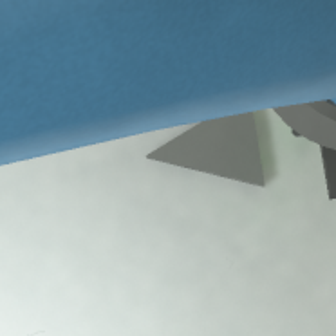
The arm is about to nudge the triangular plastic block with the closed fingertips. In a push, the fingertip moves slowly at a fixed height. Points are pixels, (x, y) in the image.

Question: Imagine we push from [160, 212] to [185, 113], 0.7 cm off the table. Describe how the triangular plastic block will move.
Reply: It slides, and turns clockwise by about 50° (seen from above).
